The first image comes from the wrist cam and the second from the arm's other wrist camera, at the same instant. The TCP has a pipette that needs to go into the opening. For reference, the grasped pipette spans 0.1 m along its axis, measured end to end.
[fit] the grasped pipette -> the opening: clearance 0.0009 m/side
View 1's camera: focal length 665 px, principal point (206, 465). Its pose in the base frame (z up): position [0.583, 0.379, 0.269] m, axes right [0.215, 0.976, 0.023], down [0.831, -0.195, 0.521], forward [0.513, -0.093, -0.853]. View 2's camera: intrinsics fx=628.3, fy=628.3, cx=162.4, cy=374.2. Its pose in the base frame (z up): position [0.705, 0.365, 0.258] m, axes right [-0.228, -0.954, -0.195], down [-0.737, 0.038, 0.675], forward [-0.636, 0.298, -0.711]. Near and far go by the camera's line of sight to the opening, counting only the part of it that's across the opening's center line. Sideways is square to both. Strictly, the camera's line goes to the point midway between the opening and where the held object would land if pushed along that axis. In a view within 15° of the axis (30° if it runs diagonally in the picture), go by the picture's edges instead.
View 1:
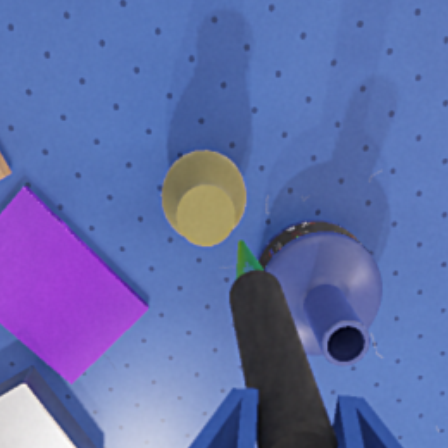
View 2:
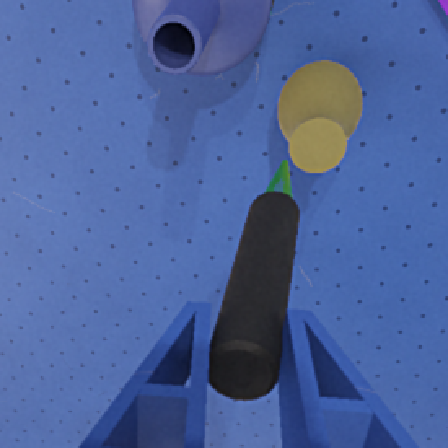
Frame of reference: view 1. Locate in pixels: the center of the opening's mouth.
(345, 344)

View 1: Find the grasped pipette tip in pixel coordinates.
(241, 243)

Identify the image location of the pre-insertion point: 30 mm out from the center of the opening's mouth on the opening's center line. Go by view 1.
(369, 386)

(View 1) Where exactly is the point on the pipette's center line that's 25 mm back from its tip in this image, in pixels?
(250, 277)

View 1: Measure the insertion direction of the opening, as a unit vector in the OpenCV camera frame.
[-0.02, -0.52, 0.85]

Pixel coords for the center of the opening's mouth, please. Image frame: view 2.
(173, 45)

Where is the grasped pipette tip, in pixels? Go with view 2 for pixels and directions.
(284, 163)

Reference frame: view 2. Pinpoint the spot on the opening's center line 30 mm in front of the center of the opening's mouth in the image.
(149, 86)

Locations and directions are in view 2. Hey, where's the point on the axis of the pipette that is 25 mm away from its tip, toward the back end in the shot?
(277, 197)

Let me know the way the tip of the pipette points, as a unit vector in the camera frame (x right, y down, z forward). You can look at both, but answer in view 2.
[0.22, -0.60, 0.77]

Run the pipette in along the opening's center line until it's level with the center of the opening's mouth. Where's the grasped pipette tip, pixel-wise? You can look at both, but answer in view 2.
(284, 162)

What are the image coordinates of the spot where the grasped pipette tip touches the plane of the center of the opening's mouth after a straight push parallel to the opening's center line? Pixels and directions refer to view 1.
(241, 243)

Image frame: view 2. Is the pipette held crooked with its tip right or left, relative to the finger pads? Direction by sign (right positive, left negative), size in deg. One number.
8

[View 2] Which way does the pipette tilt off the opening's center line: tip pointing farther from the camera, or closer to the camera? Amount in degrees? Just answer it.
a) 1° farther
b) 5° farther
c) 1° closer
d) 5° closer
b

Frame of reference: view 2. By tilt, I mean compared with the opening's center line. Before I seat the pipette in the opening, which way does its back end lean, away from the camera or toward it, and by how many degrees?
Toward the camera, by 5 degrees.

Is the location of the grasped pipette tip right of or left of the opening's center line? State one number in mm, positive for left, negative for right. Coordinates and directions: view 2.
-38.3

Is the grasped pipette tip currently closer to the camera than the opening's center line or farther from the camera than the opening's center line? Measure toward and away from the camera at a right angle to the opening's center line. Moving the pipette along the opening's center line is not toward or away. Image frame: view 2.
Farther

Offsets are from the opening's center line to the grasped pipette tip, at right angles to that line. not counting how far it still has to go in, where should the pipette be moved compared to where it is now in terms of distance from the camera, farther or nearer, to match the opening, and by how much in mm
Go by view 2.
nearer, 20.3 mm

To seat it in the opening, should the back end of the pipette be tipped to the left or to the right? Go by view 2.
right

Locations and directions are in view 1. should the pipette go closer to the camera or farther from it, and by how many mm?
farther from the camera, 40.7 mm

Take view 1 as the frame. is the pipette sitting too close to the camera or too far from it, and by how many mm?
too close to the camera, 40.7 mm
